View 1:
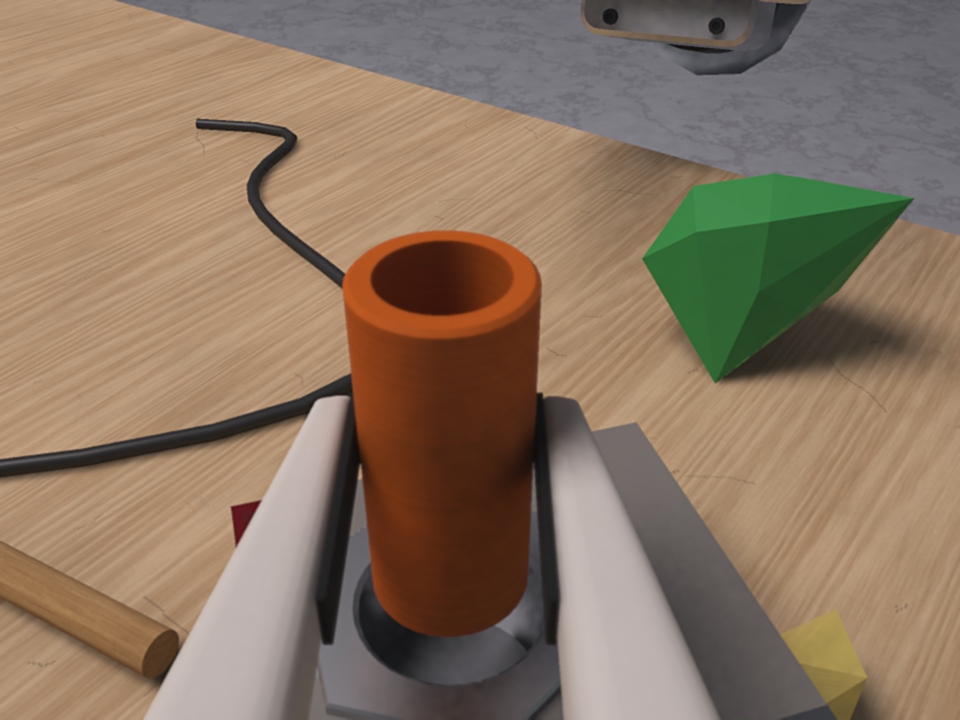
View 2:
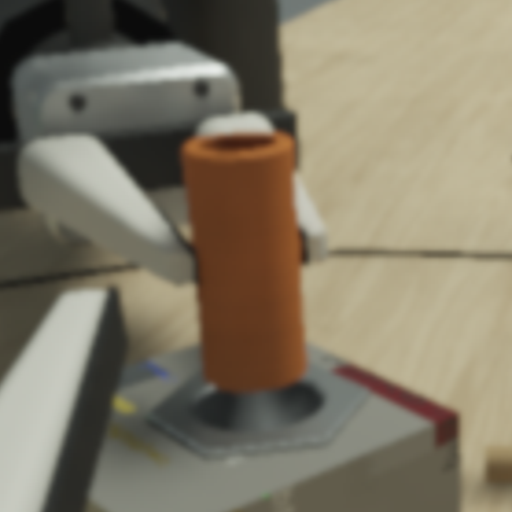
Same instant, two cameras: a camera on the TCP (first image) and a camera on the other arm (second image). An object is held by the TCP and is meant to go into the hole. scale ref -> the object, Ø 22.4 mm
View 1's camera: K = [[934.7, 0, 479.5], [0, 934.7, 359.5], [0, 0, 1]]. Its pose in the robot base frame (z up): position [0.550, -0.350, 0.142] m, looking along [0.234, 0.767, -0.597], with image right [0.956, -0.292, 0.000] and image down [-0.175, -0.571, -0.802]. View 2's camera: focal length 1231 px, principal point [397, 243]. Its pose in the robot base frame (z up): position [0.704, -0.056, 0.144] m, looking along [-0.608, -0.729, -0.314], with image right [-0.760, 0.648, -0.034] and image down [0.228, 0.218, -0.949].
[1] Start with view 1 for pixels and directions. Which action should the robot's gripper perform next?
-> It's lined up and straight, so push it straight in.
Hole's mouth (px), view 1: [451, 599]
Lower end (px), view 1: [450, 572]
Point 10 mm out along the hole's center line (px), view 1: [450, 554]
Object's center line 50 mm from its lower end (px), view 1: [442, 276]
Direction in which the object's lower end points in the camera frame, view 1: [0.00, 0.80, 0.60]
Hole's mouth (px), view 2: [258, 401]
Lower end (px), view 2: [255, 369]
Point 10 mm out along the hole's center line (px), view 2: [255, 358]
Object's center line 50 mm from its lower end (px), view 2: [237, 143]
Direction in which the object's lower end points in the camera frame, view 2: [0.04, 0.95, 0.31]
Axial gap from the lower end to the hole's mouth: 7.0 mm
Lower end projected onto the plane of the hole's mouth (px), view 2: [257, 399]
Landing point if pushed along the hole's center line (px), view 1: [451, 603]
